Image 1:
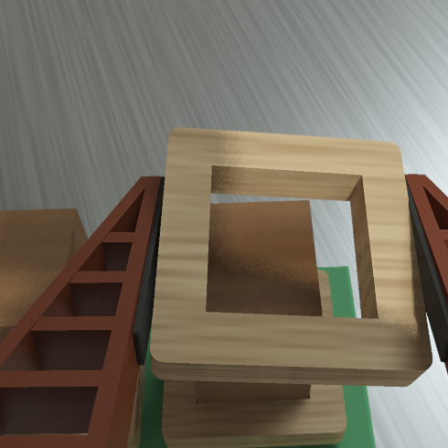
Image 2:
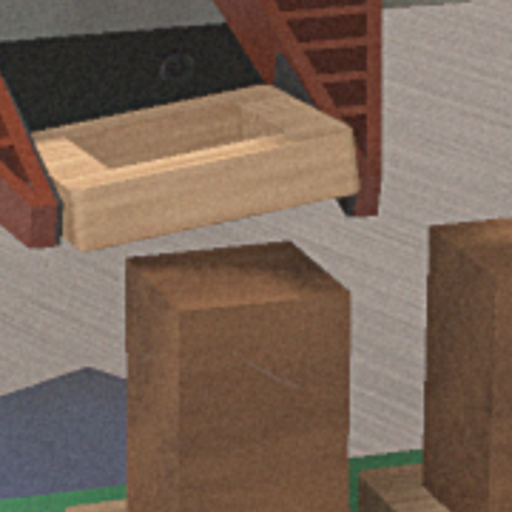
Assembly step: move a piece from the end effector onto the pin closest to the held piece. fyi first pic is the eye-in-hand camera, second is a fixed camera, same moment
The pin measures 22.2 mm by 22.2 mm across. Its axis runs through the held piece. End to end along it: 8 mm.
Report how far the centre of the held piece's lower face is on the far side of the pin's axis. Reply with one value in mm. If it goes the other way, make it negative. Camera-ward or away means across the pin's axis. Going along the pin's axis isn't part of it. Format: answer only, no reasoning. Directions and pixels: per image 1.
-6.6
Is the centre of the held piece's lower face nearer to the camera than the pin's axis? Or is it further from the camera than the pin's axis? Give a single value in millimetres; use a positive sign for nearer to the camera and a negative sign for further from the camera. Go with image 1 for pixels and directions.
6.6
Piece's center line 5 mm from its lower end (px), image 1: [287, 246]
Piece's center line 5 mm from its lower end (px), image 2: [176, 156]
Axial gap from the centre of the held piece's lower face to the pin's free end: 8.9 mm
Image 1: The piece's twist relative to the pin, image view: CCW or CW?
CW
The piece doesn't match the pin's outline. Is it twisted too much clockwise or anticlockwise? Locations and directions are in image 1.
clockwise
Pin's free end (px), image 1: [249, 255]
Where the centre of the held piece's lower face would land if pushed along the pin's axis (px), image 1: [280, 291]
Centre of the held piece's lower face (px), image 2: [182, 195]
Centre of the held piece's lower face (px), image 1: [282, 262]
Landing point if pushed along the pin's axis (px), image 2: [182, 262]
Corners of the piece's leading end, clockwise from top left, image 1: [169, 155], [385, 169], [415, 388], [149, 380]
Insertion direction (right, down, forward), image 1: [0.01, 0.63, 0.78]
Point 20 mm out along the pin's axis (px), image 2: [237, 120]
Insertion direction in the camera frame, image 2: [0.02, 0.93, 0.36]
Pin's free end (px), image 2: [236, 274]
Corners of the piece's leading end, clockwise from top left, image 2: [12, 197], [275, 141], [364, 192], [81, 254]
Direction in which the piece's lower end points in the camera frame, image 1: [-0.12, 0.55, 0.83]
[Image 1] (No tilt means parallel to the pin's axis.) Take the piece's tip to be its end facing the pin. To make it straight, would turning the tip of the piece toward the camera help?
Yes
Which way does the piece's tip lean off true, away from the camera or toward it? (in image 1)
Away
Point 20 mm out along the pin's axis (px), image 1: [247, 181]
